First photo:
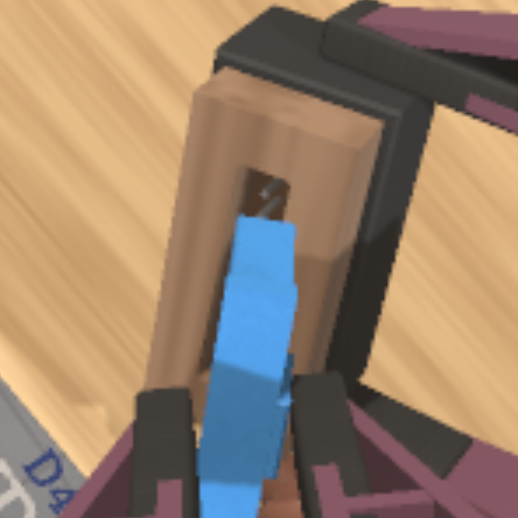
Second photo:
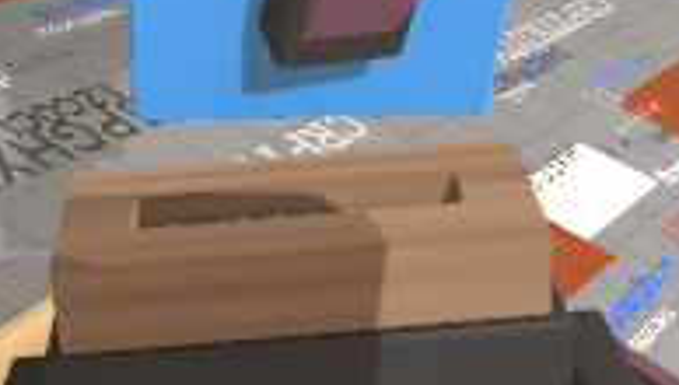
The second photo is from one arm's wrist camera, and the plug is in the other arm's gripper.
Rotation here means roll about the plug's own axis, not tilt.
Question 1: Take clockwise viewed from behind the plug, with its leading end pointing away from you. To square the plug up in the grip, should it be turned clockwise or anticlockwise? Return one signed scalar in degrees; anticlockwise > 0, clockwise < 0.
13.4
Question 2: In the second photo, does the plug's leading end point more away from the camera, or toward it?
Away
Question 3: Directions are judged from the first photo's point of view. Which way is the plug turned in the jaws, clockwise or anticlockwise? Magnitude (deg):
13.4° clockwise
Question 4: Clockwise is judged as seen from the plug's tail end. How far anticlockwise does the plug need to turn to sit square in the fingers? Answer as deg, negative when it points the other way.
13.4
